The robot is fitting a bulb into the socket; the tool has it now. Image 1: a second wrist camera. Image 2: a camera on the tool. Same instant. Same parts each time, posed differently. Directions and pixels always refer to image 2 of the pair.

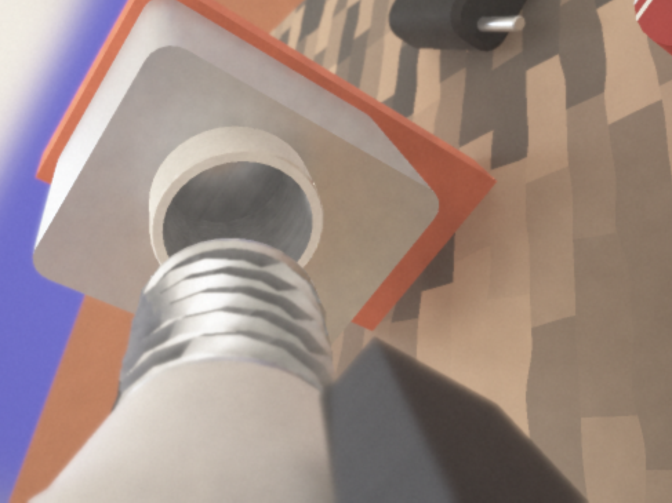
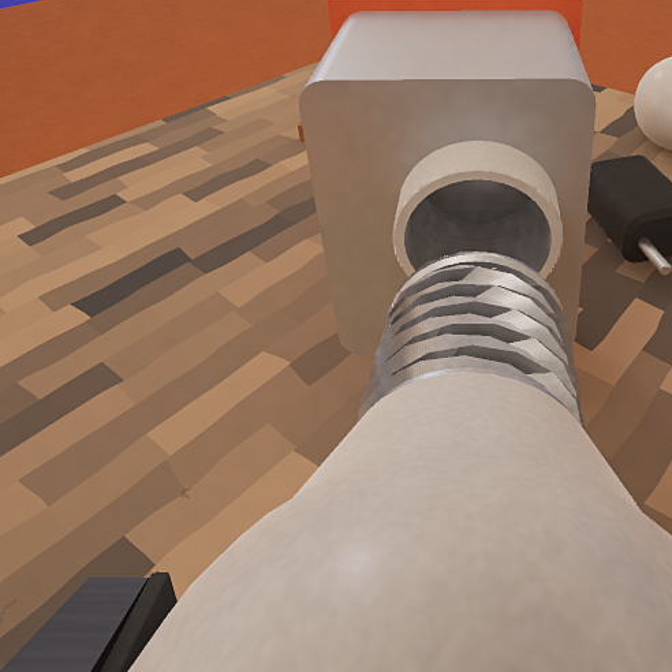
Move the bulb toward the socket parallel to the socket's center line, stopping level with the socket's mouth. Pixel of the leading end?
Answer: (478, 217)
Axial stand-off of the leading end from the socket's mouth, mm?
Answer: 27.7 mm

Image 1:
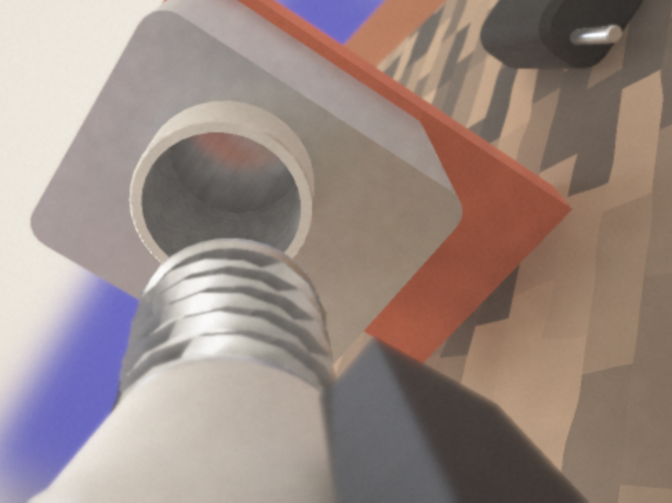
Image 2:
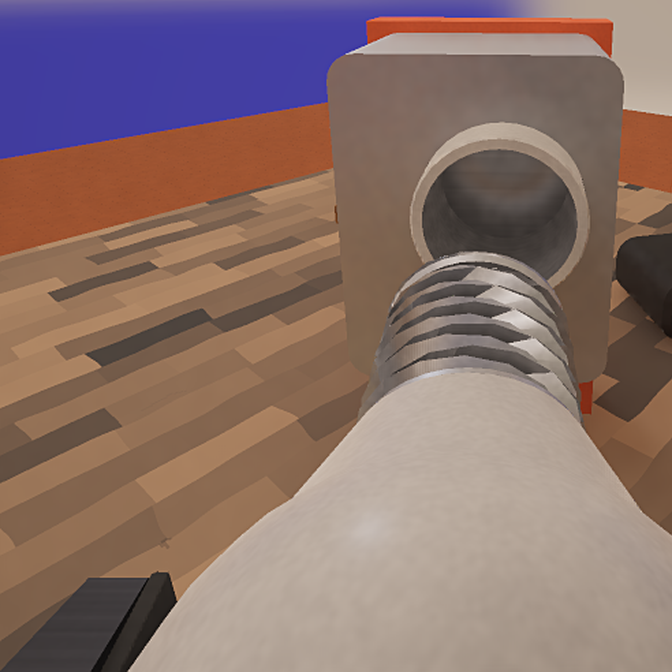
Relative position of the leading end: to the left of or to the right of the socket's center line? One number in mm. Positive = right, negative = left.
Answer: -1.2
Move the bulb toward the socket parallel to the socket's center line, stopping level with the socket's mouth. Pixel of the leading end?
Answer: (487, 257)
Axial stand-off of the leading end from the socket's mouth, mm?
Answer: 23.2 mm

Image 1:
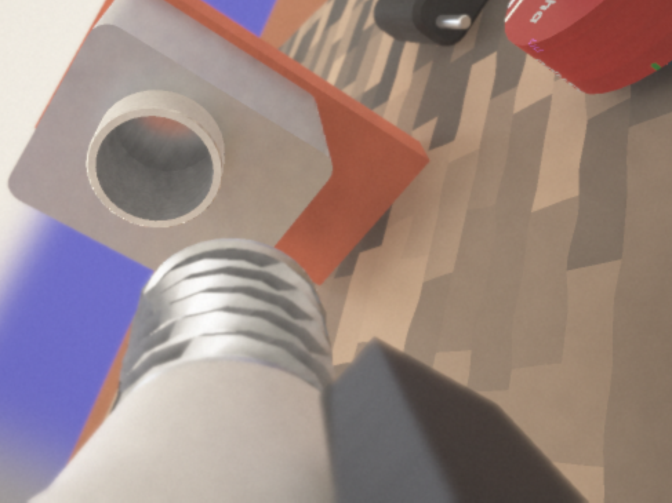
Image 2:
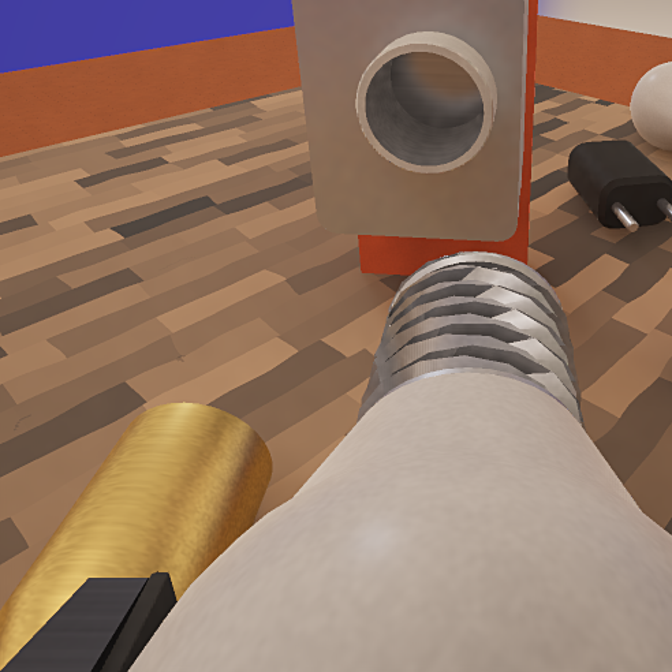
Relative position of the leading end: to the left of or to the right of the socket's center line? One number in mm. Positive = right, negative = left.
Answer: 20.6
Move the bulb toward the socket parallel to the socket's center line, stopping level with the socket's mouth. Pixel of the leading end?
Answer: (504, 157)
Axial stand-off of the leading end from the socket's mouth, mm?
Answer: 62.6 mm
